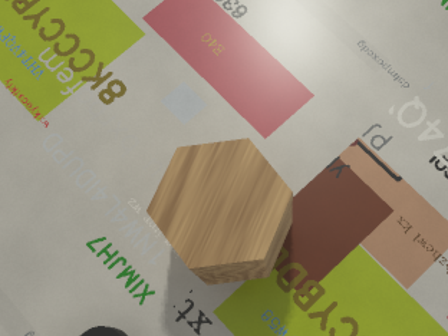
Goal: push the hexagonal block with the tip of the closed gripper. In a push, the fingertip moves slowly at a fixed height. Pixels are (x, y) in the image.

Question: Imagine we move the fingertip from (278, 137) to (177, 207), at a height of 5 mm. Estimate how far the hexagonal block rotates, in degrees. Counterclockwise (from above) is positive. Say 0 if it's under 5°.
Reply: 64

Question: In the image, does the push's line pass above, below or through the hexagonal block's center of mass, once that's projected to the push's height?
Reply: Above it

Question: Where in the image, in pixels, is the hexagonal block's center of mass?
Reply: (226, 217)

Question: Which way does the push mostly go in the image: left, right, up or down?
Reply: left
